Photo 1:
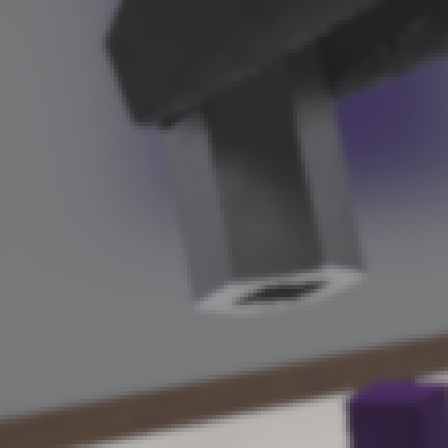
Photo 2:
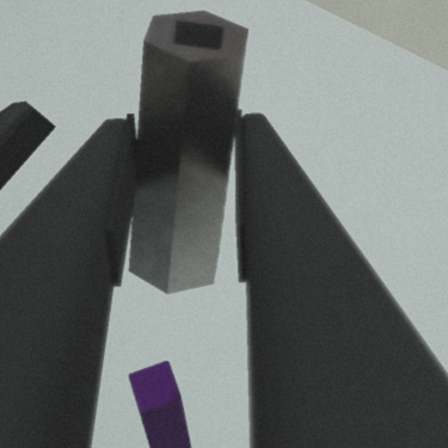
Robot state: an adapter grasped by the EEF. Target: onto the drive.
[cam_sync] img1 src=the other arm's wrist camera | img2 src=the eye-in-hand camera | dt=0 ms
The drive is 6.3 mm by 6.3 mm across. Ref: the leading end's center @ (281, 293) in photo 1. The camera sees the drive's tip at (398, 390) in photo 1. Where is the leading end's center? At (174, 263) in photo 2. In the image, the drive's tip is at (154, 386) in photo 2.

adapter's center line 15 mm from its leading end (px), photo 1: (249, 125)
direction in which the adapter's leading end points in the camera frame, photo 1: [0.20, 0.96, -0.19]
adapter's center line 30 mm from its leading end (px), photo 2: (191, 92)
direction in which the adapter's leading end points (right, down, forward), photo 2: [-0.10, 0.83, 0.55]
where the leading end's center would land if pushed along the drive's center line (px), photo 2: (177, 282)
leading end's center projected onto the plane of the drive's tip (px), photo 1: (289, 362)
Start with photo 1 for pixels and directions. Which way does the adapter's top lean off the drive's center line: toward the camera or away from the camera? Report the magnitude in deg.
away, 20°
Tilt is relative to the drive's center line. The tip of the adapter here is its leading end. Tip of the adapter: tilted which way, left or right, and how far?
5° to the right
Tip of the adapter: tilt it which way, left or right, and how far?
5° to the left
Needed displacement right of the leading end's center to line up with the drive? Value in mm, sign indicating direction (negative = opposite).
8.4
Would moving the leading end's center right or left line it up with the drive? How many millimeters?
right, 8.4 mm
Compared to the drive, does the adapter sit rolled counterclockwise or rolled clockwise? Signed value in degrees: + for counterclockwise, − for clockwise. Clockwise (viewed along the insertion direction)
-26
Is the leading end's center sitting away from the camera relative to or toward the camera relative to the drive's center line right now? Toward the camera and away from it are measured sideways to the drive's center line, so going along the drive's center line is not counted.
away
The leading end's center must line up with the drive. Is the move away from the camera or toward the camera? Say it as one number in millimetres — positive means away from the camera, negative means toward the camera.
-15.0
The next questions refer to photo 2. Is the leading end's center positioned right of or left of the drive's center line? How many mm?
right, 6.5 mm
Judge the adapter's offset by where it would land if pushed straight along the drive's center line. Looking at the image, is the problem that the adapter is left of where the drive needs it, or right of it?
It's right of it.
